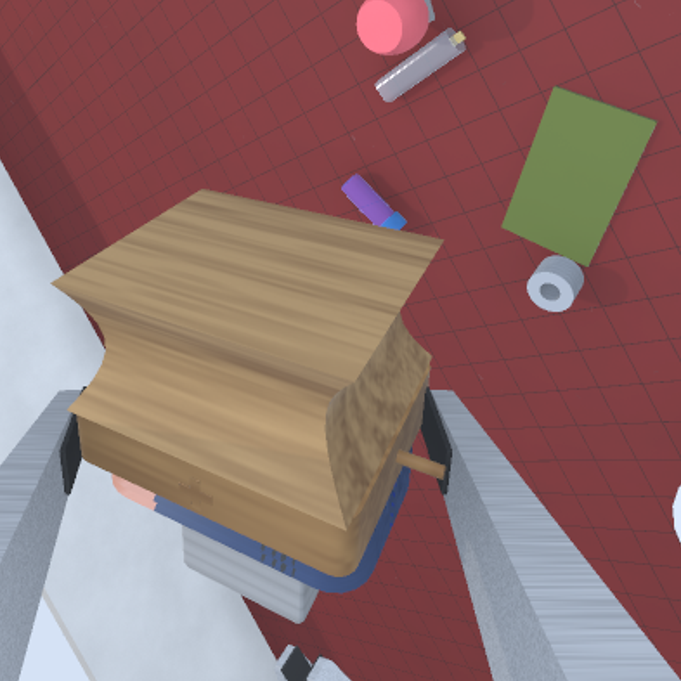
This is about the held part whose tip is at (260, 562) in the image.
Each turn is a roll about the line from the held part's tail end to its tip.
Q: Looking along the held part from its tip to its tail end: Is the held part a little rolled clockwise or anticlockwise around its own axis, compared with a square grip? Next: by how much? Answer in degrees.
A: Anticlockwise, 29 deg

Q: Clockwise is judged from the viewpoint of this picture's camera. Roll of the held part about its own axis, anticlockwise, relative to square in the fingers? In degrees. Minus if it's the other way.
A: -29

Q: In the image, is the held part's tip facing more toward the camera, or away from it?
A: Away

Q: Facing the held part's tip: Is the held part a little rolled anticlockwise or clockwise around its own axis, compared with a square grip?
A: Anticlockwise

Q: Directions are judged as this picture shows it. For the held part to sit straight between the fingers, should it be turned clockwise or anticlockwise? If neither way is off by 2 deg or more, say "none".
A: Anticlockwise
